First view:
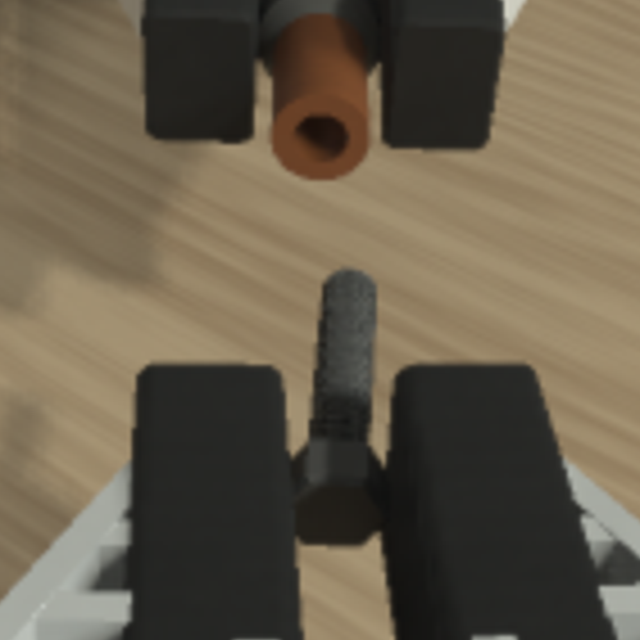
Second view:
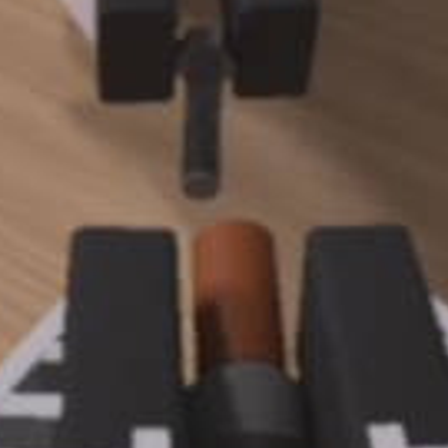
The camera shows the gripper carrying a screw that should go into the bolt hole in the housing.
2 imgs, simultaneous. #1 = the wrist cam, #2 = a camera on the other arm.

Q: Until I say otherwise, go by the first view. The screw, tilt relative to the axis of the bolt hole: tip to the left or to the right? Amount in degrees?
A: 4 deg right
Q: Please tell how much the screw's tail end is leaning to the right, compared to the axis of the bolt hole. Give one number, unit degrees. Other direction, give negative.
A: -4
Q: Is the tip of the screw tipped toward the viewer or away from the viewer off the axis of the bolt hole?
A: Toward
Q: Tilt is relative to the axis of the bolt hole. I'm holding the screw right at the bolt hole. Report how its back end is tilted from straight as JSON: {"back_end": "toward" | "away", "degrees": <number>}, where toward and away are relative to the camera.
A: {"back_end": "away", "degrees": 4}
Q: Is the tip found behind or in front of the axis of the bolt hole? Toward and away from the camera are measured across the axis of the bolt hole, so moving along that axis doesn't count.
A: Behind
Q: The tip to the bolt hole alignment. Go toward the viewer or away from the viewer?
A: Toward
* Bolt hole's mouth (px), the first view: [320, 138]
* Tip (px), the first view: [349, 288]
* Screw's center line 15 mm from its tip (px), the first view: [339, 432]
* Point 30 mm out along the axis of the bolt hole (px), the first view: [323, 381]
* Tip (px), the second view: [200, 188]
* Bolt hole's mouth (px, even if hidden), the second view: [233, 246]
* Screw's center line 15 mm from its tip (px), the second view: [203, 90]
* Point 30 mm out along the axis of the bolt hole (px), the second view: [217, 24]
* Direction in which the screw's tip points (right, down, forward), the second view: [-0.05, 0.56, -0.83]
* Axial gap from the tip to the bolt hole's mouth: 12 mm
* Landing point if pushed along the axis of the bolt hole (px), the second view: [204, 284]
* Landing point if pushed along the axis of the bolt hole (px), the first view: [346, 202]
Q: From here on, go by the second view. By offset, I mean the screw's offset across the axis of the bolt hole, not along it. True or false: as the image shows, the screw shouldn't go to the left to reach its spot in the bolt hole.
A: True
